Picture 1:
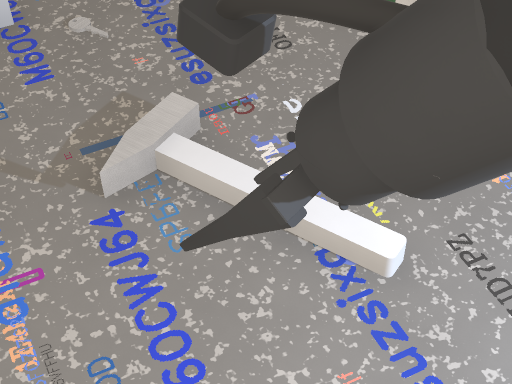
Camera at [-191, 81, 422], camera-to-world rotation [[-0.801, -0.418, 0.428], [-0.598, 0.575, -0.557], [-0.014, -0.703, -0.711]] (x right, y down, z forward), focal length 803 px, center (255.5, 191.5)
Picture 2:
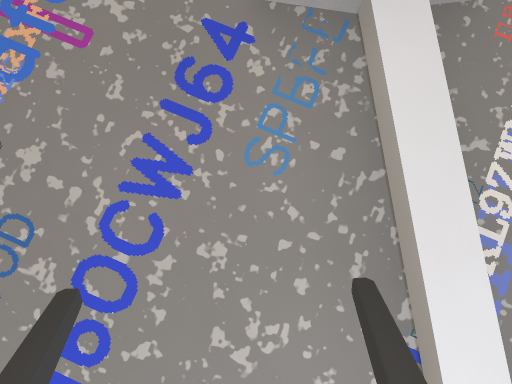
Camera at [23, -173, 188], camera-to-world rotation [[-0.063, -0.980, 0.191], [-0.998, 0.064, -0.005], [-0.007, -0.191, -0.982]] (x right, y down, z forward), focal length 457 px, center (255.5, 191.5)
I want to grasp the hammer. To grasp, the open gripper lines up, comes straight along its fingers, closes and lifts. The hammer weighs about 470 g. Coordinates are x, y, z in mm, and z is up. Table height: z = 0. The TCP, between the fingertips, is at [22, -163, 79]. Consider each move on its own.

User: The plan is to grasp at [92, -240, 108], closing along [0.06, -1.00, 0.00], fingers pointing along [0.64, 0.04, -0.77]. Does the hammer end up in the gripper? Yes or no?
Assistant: No

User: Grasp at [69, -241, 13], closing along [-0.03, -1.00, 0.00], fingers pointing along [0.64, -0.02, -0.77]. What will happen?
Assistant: It swings in the fingers, since they grip too far from its center of mass.

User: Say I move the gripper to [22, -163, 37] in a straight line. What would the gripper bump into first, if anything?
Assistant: Nothing

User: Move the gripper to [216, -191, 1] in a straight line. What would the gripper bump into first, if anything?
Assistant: The hammer

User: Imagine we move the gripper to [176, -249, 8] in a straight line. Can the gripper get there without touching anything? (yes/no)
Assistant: no
